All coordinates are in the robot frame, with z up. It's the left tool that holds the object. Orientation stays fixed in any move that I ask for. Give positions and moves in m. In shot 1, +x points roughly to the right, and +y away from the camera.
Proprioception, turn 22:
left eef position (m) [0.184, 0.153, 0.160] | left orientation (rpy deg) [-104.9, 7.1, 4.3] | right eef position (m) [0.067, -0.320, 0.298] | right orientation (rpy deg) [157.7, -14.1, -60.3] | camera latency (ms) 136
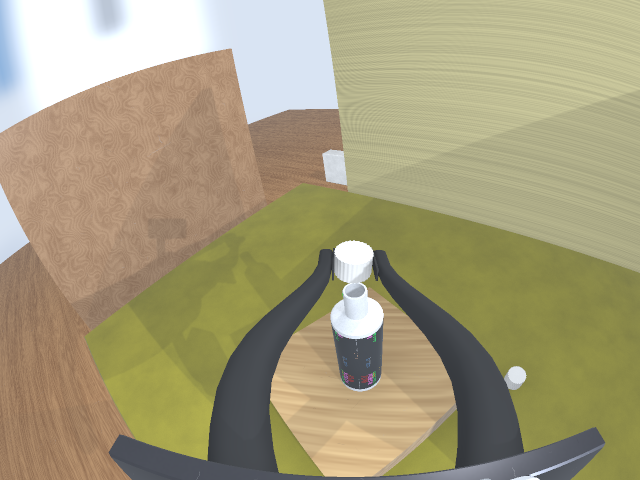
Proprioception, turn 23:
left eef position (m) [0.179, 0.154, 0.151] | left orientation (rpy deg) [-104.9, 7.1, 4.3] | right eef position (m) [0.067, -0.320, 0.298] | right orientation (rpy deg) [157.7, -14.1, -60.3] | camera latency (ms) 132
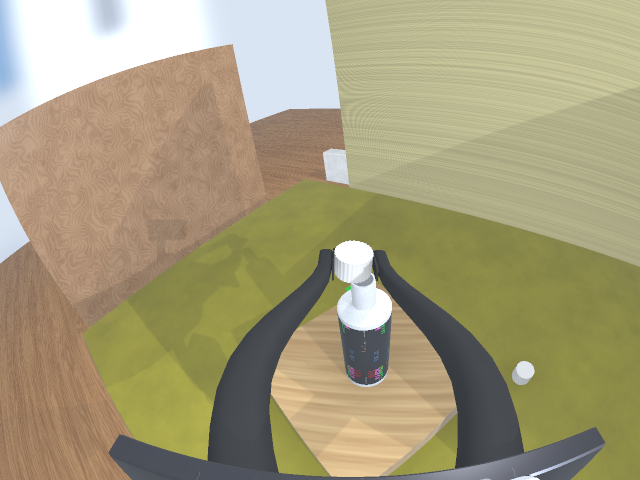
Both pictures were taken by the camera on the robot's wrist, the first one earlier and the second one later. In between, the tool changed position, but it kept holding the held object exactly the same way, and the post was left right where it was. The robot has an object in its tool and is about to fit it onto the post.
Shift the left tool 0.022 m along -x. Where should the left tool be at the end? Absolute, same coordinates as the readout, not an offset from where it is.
[0.157, 0.154, 0.151]
